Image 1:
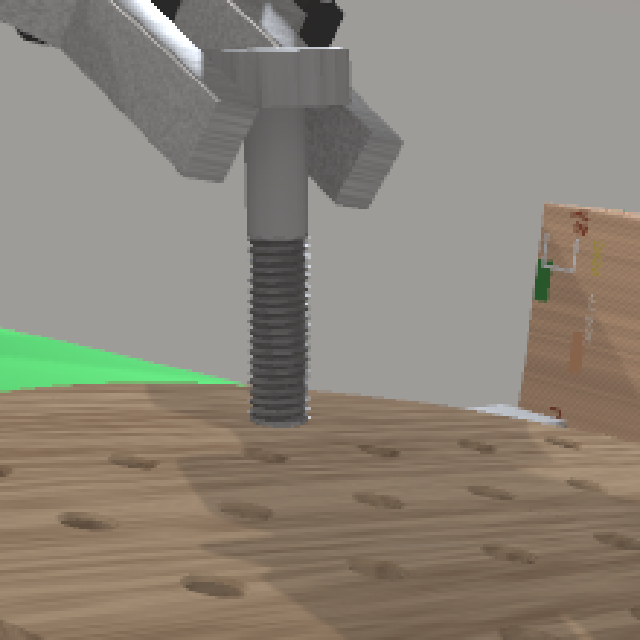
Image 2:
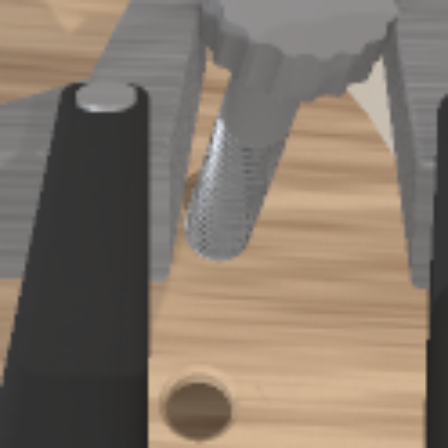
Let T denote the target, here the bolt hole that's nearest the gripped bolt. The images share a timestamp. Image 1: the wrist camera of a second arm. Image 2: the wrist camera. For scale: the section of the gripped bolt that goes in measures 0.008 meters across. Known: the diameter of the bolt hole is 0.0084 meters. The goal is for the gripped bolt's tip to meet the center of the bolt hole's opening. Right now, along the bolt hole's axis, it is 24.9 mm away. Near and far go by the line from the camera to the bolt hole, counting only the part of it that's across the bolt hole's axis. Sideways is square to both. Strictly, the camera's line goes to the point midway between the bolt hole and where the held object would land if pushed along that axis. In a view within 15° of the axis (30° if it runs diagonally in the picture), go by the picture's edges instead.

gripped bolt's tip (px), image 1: [279, 420]
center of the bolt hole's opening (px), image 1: [216, 585]
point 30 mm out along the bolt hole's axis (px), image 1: [245, 367]
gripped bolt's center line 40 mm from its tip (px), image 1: [274, 102]
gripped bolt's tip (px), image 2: [216, 232]
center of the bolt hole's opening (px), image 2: [199, 402]
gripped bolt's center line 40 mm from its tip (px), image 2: [289, 19]
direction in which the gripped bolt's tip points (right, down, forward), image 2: [-0.22, 0.68, 0.70]
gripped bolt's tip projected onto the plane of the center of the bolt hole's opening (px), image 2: [206, 340]
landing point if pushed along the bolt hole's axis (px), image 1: [252, 606]

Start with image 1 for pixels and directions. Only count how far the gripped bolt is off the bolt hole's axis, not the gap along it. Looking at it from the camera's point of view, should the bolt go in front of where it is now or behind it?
behind

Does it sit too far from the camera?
No.

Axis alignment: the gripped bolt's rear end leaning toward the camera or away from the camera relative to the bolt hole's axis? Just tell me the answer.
toward

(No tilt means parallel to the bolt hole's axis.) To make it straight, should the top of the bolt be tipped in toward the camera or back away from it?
It should be tipped 4 degrees back away from the camera.

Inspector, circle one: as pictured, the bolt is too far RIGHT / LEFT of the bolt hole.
Right

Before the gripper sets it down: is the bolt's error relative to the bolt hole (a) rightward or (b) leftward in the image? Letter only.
a

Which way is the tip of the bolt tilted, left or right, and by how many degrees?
Right, 7 degrees

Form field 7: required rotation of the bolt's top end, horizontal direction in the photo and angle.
Right, 7°

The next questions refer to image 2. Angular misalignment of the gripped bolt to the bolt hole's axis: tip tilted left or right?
left

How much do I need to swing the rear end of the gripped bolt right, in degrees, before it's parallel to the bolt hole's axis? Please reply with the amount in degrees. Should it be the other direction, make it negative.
-8
